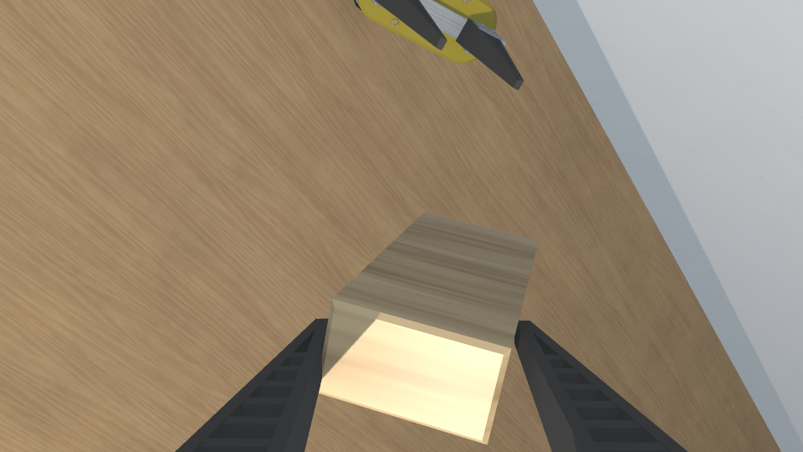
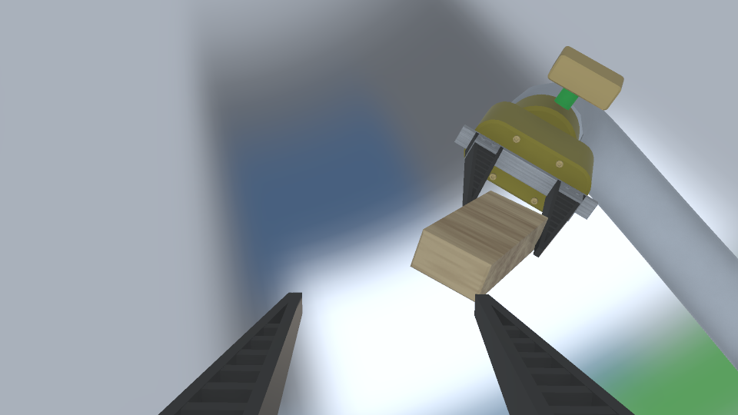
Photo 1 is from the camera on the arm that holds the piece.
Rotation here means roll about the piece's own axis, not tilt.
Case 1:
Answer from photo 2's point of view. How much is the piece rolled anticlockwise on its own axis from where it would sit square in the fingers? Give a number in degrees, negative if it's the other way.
10.7
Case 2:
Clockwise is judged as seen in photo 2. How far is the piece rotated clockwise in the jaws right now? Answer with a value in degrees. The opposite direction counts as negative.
-10.7
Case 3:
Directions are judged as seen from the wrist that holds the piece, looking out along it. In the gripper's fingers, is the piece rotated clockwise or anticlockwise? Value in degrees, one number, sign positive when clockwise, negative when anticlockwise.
10.7
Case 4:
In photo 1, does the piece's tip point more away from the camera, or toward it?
away
